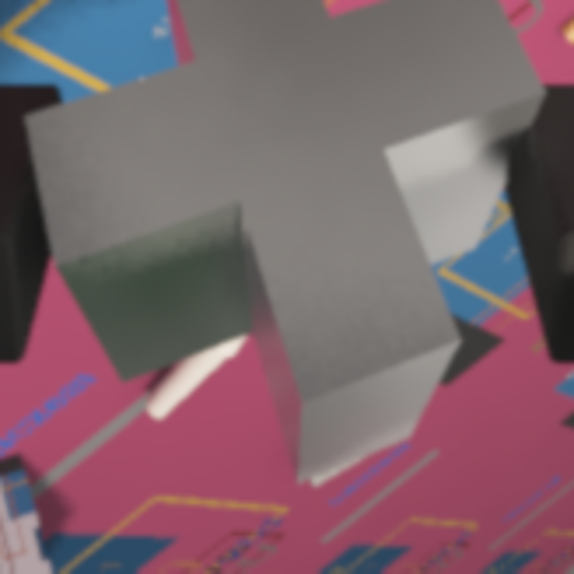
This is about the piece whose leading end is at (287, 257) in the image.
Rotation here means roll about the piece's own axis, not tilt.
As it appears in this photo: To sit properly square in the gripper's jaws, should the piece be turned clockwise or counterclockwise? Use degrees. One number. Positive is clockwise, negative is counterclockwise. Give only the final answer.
19.2
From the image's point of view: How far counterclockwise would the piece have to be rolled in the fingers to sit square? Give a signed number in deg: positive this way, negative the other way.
-19.2
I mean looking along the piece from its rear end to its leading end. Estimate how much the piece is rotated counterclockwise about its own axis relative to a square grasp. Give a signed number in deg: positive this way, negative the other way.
19.2
